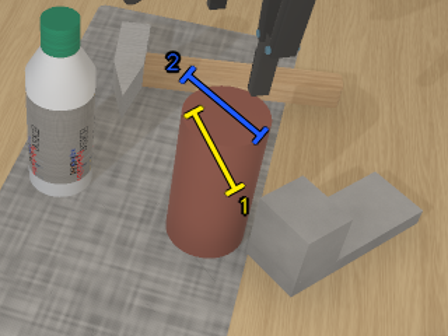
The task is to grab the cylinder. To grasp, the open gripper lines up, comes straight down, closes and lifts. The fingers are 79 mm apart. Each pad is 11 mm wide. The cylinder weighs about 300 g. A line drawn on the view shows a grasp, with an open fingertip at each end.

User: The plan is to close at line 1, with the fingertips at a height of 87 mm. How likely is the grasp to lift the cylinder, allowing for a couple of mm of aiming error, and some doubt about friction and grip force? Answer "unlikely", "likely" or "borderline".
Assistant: likely
